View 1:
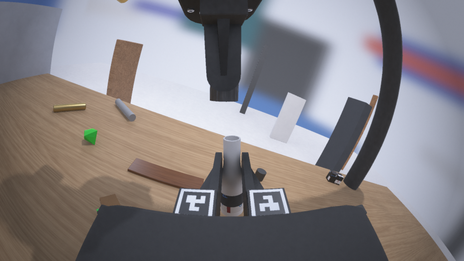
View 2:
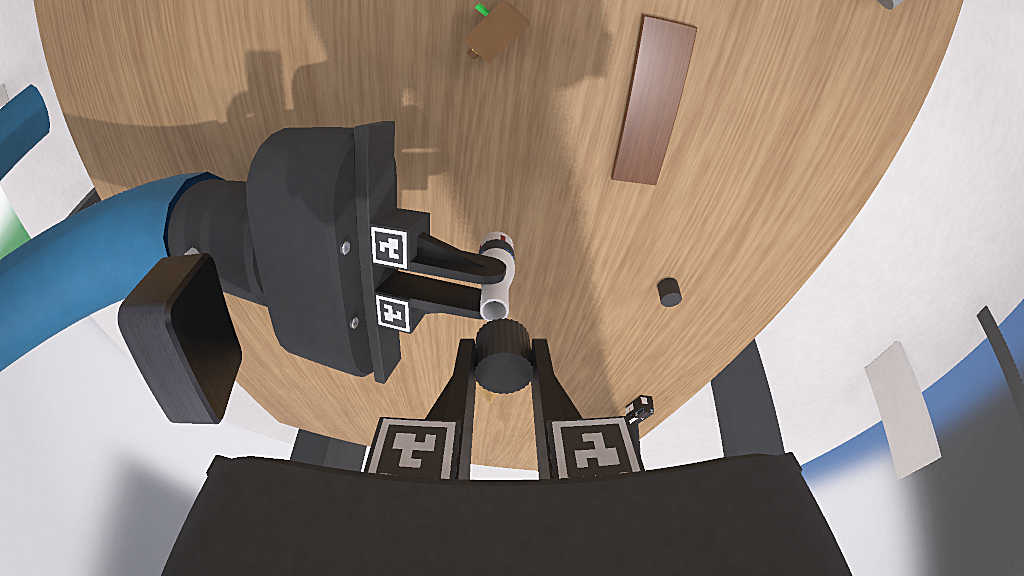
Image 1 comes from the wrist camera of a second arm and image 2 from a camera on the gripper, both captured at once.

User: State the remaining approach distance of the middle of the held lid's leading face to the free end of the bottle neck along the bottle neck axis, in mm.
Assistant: 22.1 mm
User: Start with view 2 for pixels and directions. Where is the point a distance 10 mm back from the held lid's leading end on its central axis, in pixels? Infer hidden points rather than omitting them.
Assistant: [503, 362]
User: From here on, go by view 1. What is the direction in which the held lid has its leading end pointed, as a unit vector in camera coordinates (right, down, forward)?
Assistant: [-0.03, 0.97, 0.26]
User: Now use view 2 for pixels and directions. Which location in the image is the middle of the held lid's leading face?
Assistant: [502, 339]
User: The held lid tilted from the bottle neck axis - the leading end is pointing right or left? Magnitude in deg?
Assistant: left, 1.6°
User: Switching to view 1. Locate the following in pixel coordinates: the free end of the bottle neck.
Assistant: [231, 138]
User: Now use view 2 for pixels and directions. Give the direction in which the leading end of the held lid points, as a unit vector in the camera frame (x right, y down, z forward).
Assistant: [-0.05, -0.53, 0.85]
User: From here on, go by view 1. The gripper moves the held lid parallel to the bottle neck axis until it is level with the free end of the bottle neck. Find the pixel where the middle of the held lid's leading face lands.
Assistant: [224, 136]
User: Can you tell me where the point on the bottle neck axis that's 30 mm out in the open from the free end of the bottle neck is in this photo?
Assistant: [231, 86]
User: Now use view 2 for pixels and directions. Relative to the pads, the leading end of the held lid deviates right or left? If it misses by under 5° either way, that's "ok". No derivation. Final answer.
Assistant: ok
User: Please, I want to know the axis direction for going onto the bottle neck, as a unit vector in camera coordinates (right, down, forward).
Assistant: [-0.02, -0.50, 0.86]
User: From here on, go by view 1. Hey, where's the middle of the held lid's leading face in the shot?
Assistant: [223, 100]
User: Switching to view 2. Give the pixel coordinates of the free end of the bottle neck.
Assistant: [494, 311]
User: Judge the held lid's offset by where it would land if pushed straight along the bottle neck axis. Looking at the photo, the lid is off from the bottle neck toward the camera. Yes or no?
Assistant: Yes
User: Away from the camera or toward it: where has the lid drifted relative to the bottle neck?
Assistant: Toward it
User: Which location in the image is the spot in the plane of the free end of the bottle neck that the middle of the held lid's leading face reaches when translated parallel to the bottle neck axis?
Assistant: [502, 301]
